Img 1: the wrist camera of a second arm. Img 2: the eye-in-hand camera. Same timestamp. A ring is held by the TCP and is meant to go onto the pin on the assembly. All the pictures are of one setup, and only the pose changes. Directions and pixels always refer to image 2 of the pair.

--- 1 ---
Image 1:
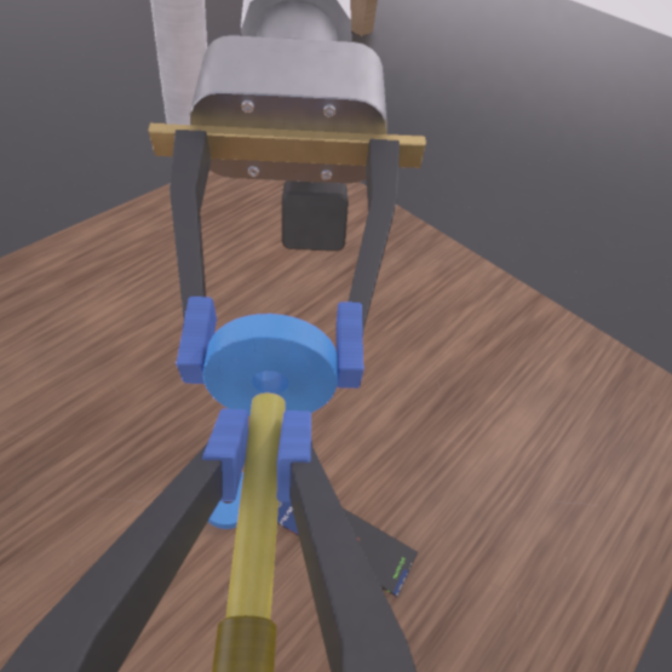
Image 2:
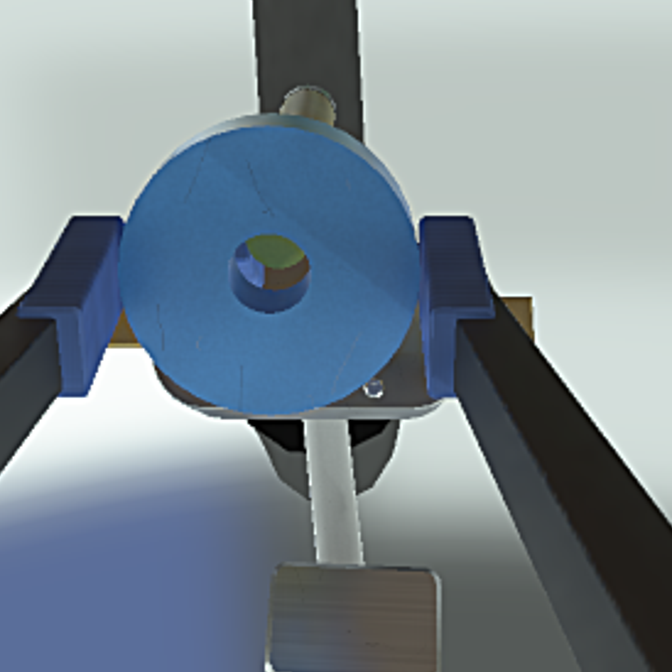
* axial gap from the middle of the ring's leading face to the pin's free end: 7.9 mm

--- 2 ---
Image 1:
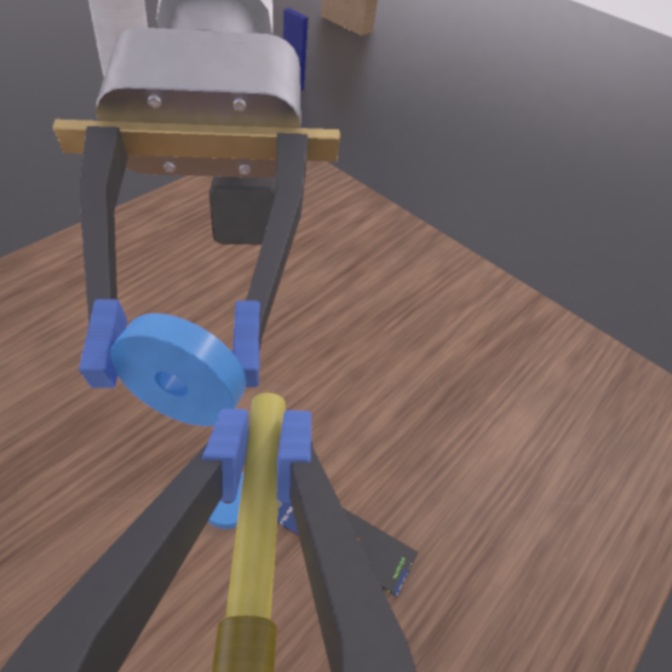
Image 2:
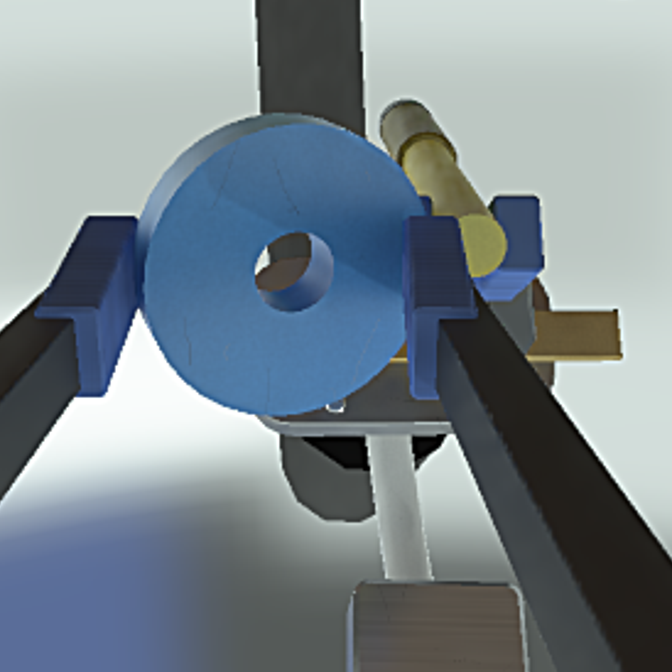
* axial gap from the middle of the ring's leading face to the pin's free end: 6.7 mm
